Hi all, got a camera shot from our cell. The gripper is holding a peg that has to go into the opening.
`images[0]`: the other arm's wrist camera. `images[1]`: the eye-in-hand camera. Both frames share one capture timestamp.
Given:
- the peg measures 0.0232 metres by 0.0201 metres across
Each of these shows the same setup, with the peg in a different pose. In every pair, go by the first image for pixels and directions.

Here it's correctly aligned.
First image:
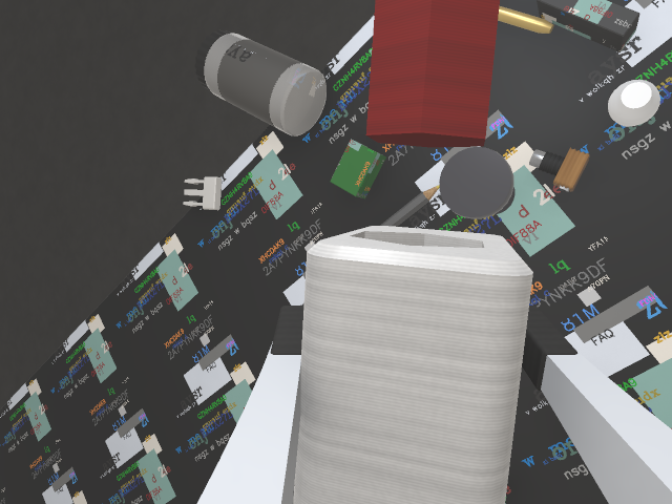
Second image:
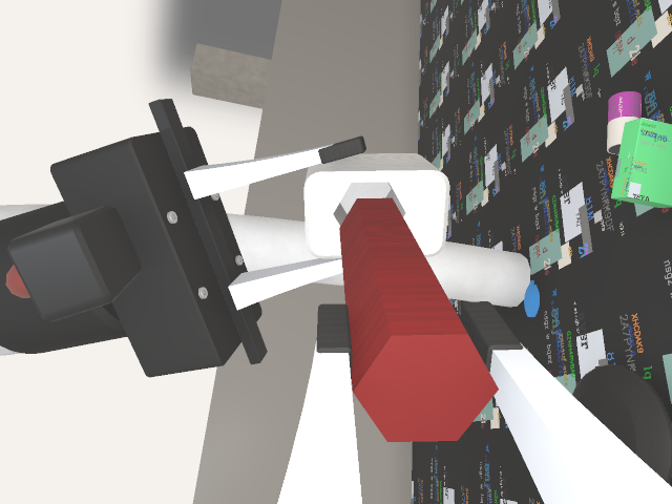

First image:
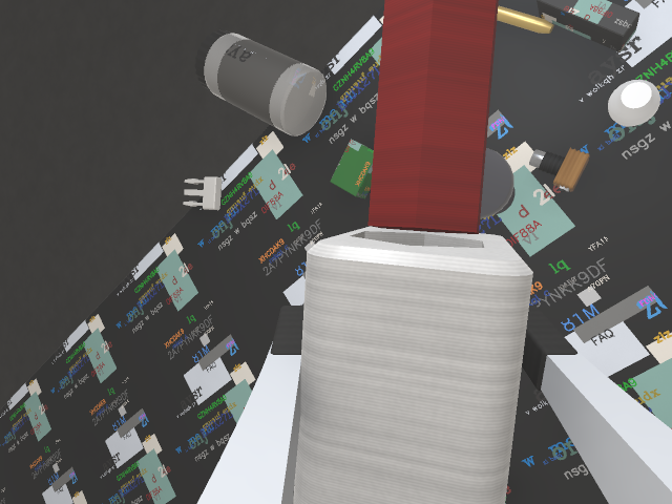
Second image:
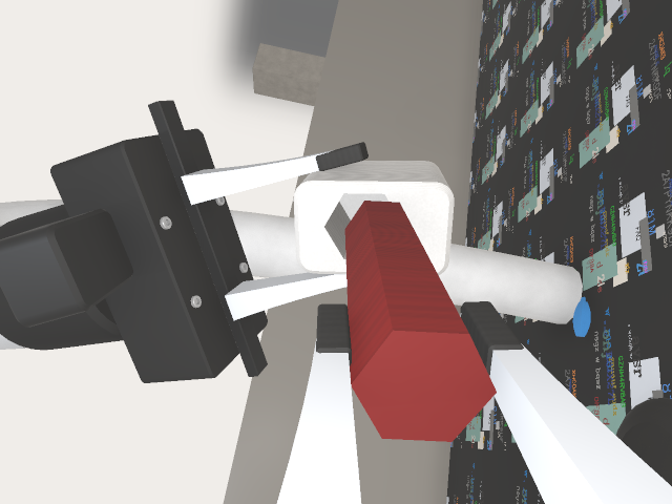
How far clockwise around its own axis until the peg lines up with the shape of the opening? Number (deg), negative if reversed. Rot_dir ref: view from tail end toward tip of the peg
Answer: -3

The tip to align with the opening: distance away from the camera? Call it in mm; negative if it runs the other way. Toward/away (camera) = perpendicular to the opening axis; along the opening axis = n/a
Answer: -5.3

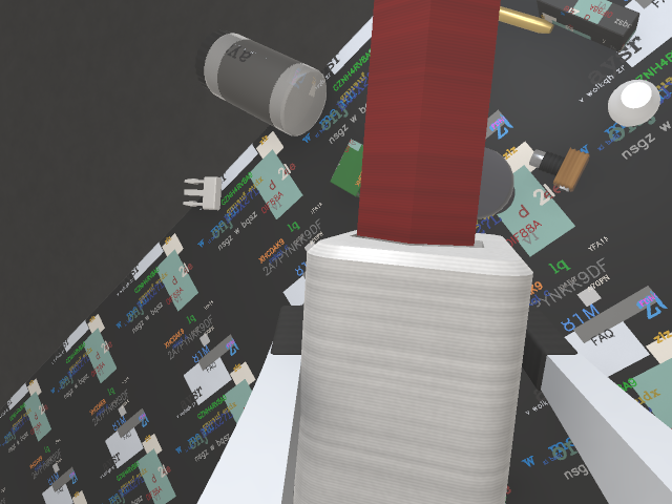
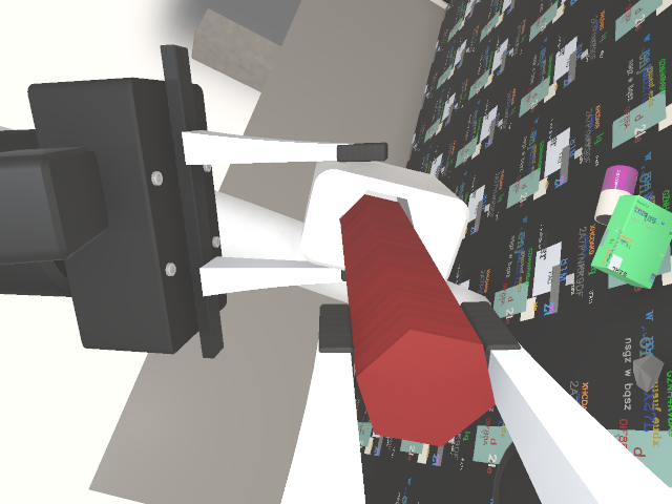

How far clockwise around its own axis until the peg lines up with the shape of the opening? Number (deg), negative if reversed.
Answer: 0

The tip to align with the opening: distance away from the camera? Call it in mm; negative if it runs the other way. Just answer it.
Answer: 1.5

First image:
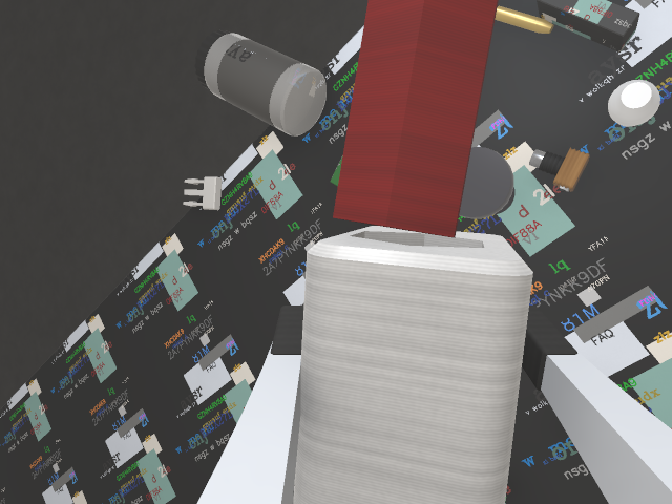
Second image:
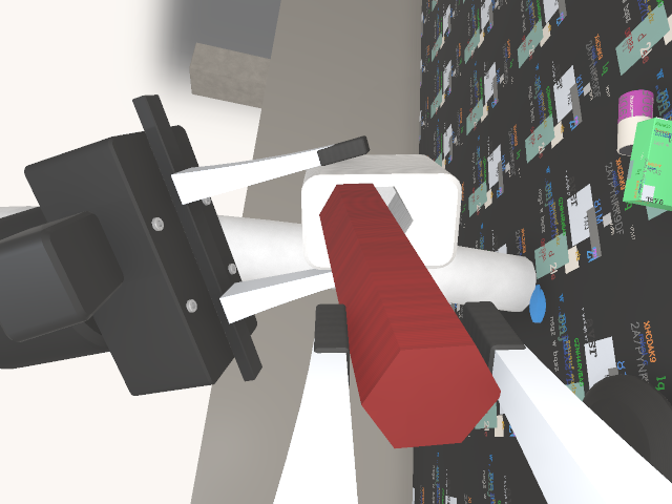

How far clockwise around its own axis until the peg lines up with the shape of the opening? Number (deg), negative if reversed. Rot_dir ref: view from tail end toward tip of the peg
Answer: 0

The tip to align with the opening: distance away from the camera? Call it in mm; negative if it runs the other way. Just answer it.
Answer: 6.1
